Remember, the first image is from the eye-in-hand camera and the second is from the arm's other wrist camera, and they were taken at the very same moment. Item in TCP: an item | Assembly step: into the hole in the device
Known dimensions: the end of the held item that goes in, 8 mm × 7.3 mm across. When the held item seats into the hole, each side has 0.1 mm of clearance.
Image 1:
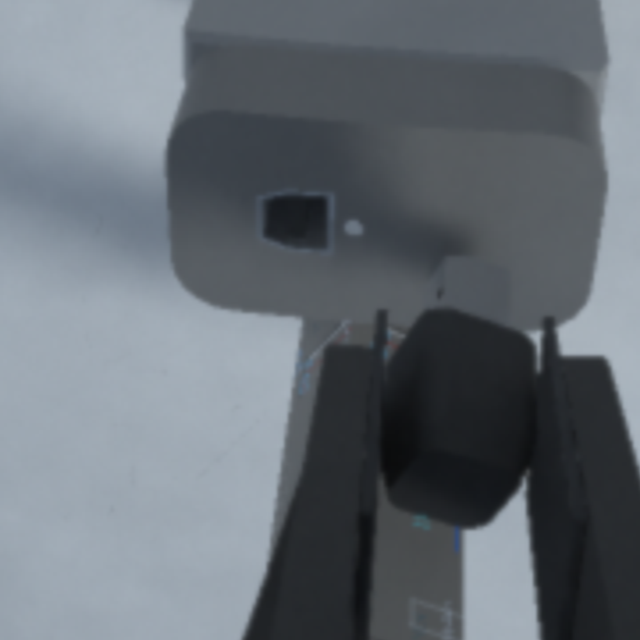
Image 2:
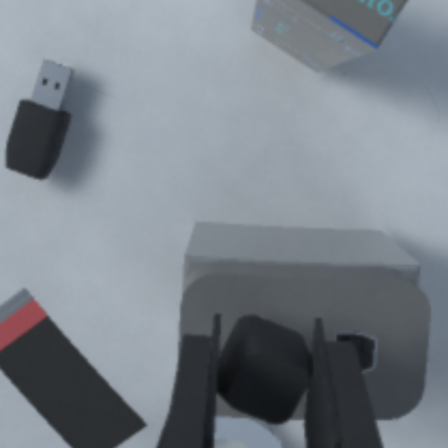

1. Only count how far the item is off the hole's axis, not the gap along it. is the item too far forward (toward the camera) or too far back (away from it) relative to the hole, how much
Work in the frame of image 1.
too far back, 4 mm
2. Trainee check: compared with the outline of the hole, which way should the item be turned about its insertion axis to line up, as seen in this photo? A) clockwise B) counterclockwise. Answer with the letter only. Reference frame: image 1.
B
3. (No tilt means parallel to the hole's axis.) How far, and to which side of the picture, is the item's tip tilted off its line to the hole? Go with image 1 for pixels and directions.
2° to the right
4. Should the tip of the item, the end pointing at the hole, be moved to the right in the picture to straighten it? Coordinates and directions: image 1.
No
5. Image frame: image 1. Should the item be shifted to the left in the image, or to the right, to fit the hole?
It should be shifted to the left.
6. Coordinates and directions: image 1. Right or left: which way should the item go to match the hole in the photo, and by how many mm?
Left, 19 mm
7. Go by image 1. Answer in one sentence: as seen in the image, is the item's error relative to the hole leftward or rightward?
Its error is rightward.
